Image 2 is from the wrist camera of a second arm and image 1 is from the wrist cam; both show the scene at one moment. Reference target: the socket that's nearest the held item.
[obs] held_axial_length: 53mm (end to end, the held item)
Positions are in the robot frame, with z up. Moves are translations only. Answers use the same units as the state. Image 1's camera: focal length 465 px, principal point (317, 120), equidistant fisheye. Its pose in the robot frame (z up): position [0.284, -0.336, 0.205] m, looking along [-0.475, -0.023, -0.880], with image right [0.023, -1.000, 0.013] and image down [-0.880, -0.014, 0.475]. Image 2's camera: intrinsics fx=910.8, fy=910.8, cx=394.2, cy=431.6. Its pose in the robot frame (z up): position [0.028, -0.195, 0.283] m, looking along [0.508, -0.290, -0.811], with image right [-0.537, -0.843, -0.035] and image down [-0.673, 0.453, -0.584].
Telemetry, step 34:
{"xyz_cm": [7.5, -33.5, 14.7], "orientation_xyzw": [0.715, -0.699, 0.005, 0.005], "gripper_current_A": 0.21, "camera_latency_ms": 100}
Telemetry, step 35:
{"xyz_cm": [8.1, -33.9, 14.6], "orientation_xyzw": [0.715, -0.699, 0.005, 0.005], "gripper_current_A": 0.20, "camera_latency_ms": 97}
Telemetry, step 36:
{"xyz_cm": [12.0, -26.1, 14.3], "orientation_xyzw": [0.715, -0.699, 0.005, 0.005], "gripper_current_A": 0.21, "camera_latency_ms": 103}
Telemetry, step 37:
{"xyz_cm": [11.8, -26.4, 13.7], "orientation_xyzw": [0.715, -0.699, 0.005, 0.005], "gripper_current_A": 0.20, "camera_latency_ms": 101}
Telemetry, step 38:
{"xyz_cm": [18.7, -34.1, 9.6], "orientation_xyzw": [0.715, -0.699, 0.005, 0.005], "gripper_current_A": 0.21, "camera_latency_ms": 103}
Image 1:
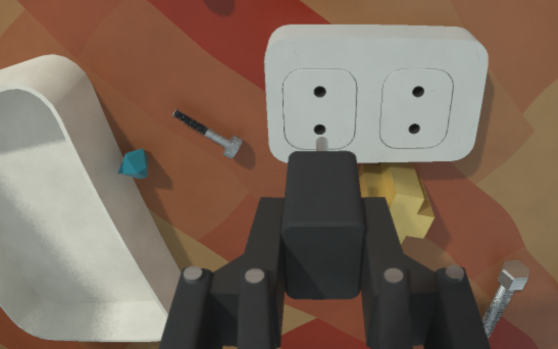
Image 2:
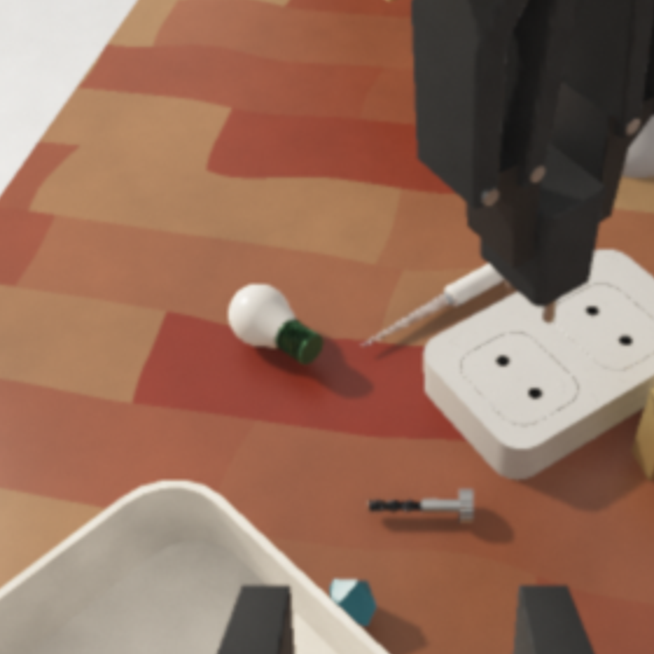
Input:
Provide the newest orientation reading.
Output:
[0.715, -0.699, 0.005, 0.005]

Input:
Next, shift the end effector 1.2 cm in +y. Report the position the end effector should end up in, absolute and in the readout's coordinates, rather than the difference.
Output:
[18.7, -32.9, 9.6]

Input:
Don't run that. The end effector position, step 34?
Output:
[7.5, -33.5, 14.7]
